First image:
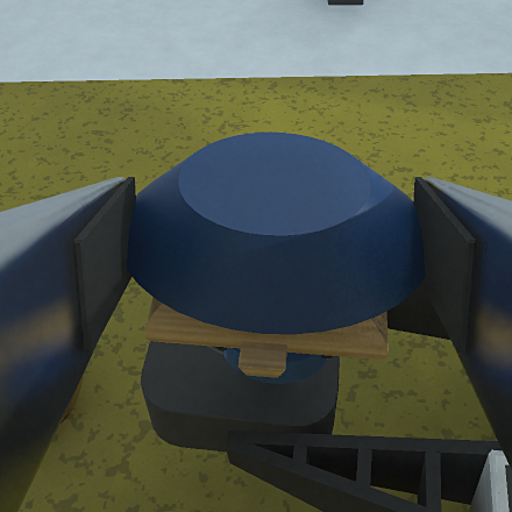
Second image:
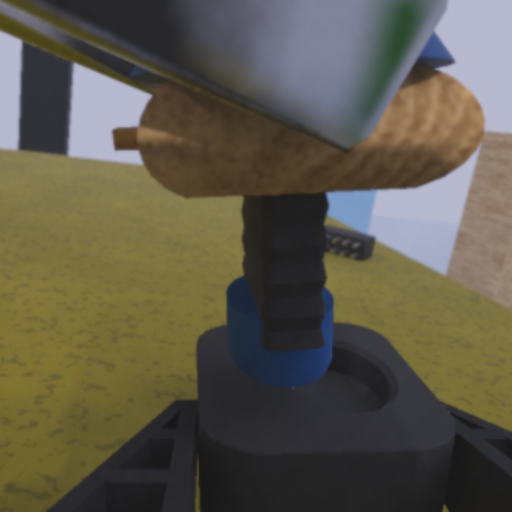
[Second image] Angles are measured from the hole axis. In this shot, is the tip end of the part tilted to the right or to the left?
It's tilted to the right.
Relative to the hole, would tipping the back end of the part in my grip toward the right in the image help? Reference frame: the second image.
Yes
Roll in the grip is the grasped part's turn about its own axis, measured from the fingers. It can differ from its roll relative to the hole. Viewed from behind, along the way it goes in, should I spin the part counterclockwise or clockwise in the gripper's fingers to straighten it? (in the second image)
counterclockwise
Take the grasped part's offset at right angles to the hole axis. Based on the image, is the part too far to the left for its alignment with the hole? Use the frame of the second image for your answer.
Yes
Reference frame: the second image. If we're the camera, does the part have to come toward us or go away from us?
away from us
